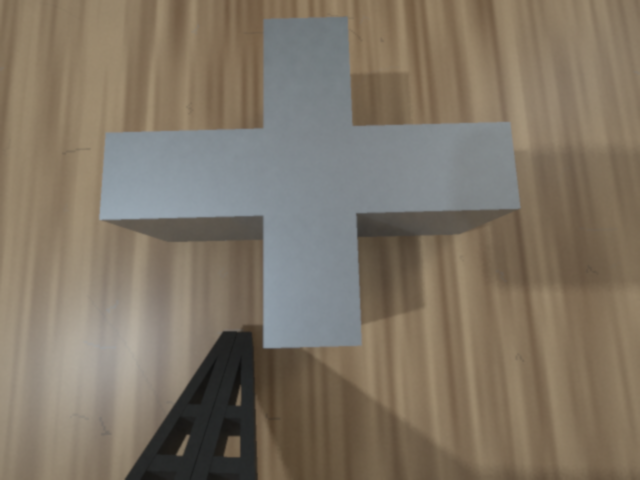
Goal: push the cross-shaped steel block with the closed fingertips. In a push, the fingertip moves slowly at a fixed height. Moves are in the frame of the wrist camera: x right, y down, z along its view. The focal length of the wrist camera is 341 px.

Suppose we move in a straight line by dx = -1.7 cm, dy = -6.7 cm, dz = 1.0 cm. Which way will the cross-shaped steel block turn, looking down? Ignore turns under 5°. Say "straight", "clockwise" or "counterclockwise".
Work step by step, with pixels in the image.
The push goes from (238, 338) to (190, 109).
In the image, it goes mostly up.
The center of mass is at (311, 191). Projected to the push's height, it's at (312, 203).
The push's line passes left of the center of mass.
Pushing up, left of the center of mass, turns it clockwise.
Answer: clockwise

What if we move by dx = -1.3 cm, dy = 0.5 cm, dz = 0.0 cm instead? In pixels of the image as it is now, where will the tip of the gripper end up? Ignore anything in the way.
(192, 355)

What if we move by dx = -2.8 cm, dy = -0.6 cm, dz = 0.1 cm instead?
(140, 314)

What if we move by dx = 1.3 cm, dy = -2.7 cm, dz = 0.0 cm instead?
(285, 241)
